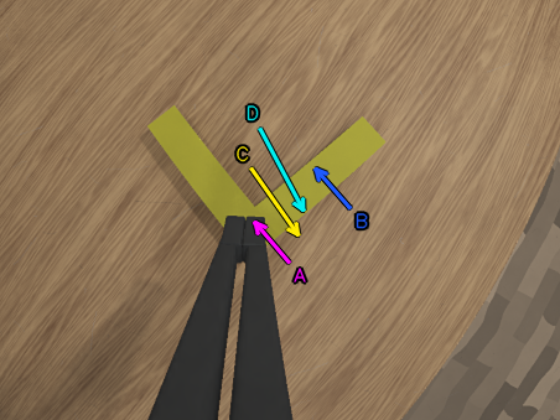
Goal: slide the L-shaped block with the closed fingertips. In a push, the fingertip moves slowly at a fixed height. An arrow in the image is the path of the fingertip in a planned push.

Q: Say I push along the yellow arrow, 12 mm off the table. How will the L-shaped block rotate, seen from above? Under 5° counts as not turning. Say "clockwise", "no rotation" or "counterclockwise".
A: no rotation
